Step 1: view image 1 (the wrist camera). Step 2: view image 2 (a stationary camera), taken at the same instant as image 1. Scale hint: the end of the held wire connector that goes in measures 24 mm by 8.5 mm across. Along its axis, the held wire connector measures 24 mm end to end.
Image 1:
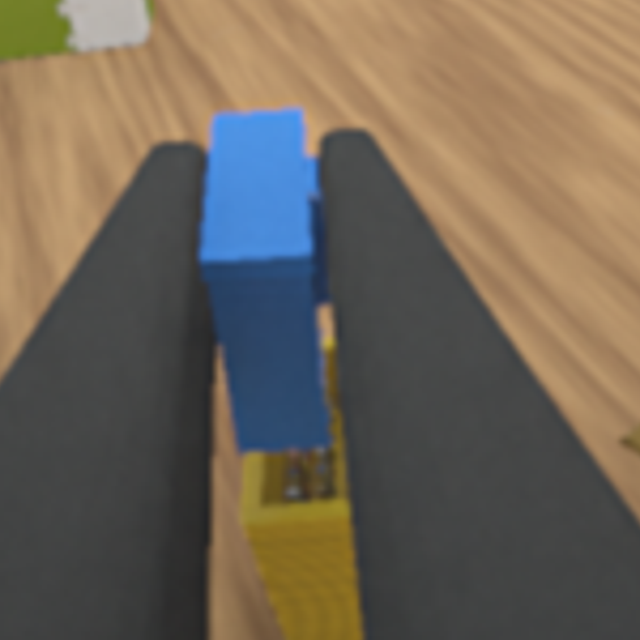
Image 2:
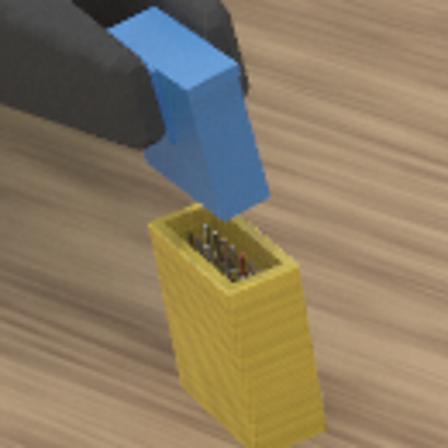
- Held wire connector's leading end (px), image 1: (281, 371)
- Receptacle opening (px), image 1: (304, 421)
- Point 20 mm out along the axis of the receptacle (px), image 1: (266, 279)
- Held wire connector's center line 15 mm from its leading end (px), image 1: (266, 253)
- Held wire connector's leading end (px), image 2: (209, 181)
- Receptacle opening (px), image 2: (222, 242)
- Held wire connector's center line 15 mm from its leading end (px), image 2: (184, 97)
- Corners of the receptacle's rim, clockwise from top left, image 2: (163, 222), (211, 203), (283, 263), (233, 283)
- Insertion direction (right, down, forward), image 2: [0.12, 0.75, 0.65]
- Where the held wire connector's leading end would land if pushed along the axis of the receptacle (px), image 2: (219, 236)
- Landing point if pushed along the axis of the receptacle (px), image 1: (299, 435)
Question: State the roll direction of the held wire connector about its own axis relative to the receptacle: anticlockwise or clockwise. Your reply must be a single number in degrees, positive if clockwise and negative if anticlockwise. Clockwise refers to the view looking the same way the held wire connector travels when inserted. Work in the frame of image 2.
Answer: -3
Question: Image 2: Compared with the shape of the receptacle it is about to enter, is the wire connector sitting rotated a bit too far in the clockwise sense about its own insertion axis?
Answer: No
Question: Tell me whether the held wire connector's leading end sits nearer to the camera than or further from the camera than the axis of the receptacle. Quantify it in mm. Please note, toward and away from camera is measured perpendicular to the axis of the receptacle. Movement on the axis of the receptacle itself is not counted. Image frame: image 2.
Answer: Further, 2.1 mm
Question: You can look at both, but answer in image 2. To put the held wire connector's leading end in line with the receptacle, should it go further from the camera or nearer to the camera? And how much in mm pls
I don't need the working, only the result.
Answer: Nearer, 2.1 mm
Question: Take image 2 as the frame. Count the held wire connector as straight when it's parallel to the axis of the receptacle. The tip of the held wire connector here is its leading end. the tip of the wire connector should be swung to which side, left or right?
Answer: left
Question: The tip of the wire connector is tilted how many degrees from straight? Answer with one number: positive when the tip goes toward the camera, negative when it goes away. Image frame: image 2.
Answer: -3°
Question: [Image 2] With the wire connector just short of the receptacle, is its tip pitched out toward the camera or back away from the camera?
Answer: Back away from the camera
